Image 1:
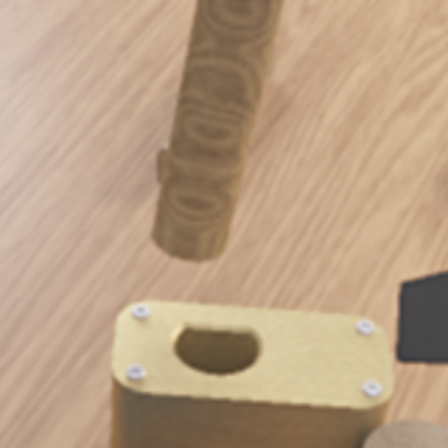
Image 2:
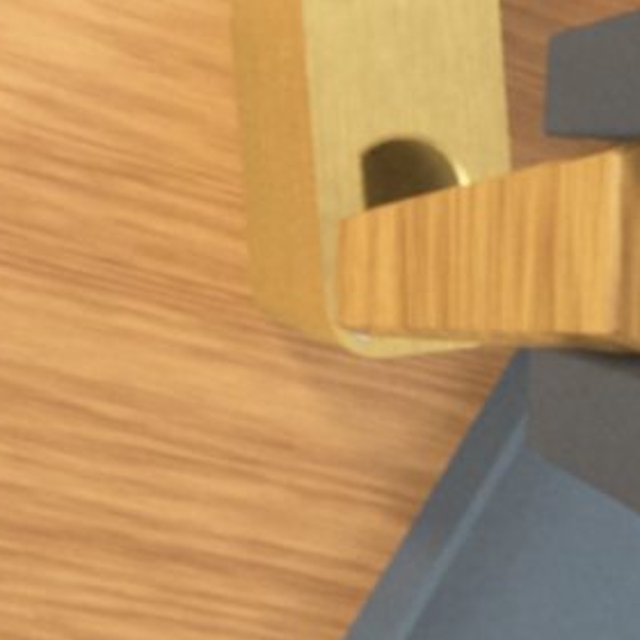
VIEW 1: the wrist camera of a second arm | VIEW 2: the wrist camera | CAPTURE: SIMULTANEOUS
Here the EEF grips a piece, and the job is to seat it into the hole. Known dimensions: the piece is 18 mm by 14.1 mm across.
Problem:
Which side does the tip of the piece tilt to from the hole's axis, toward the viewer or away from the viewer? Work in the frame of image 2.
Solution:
Away
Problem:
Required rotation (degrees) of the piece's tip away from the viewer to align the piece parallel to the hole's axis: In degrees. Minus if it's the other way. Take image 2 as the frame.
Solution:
-6
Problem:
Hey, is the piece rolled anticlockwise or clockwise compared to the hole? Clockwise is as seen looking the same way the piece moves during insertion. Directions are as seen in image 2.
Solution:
Clockwise
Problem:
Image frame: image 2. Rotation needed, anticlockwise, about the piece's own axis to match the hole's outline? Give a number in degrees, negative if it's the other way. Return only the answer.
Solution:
8
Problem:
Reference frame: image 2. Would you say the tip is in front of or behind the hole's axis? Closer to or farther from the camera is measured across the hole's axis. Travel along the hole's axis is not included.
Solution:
In front
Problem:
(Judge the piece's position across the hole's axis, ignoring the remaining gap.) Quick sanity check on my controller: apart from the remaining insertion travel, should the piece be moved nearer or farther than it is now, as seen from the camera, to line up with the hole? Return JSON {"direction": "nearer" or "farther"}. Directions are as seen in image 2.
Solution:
{"direction": "farther"}
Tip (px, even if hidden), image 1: [188, 242]
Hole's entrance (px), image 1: [216, 344]
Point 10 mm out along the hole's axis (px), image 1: [220, 311]
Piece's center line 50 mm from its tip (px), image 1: [230, 44]
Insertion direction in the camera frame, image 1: [-0.04, 0.73, 0.68]
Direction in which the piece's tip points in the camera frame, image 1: [-0.16, 0.78, 0.61]
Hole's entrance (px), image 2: [405, 202]
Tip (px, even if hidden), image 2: [368, 274]
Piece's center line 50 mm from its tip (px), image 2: [474, 263]
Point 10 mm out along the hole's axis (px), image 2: [428, 204]
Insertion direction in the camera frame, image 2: [-0.24, -0.02, 0.97]
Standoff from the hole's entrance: 19.2 mm
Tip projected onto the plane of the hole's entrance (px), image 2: [328, 264]
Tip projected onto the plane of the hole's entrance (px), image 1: [183, 305]
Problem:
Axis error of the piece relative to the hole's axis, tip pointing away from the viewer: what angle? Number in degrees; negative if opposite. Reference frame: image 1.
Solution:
-5
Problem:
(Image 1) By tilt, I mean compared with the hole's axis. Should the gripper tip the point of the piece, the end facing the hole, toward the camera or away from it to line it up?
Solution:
Away from it
